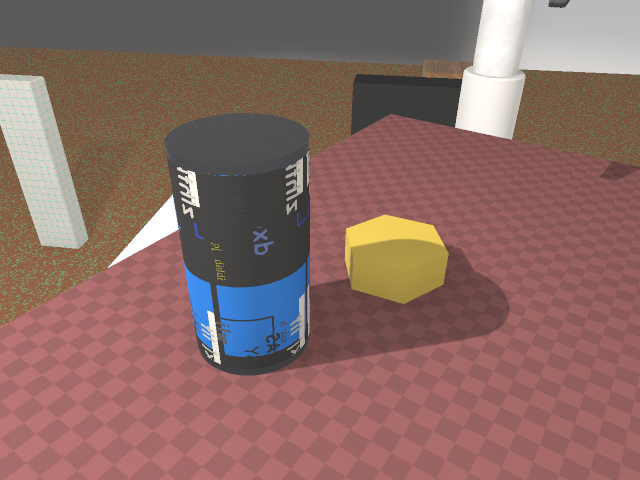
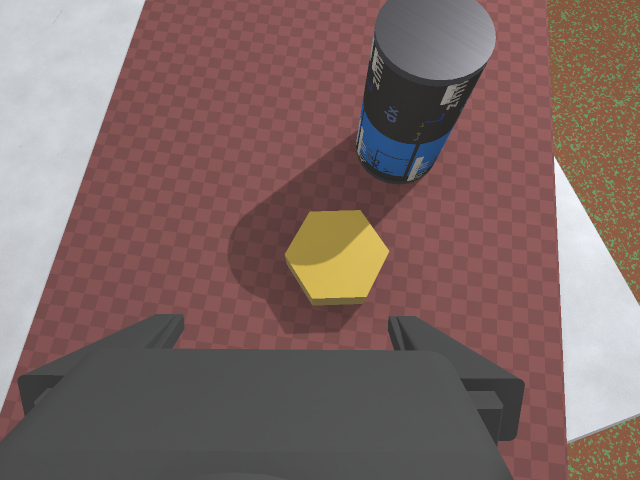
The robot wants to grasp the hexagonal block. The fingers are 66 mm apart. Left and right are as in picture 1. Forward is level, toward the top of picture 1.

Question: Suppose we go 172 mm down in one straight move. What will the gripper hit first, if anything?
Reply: The table
